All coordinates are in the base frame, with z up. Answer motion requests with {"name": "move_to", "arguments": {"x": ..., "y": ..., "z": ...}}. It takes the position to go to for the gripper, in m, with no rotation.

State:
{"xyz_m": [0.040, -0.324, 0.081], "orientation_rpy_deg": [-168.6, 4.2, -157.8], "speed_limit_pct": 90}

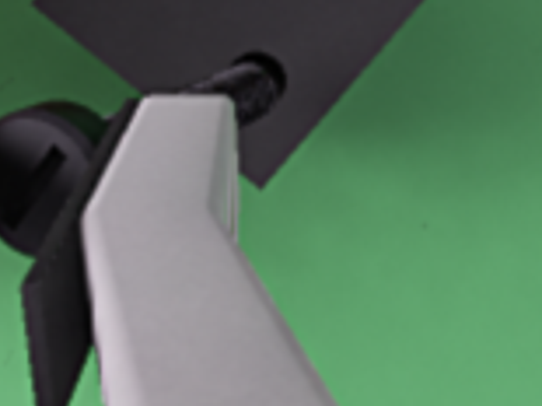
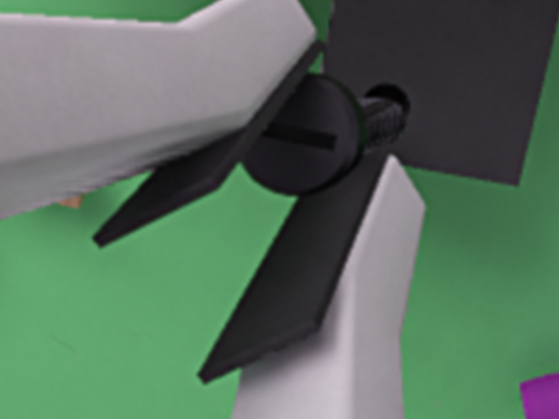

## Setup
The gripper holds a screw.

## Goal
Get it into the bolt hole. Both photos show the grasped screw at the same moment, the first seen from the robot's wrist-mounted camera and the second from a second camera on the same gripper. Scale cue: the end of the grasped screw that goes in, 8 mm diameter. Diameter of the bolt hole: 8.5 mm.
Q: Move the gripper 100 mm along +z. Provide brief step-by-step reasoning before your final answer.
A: Now at [0.040, -0.324, 0.081]
Move by [0.000, 0.000, 0.100]
x: 0.040 + 0.000 = 0.040
y: -0.324 + 0.000 = -0.324
z: 0.081 + 0.100 = 0.181
So: {"name": "move_to", "arguments": {"x": 0.040, "y": -0.324, "z": 0.181}}
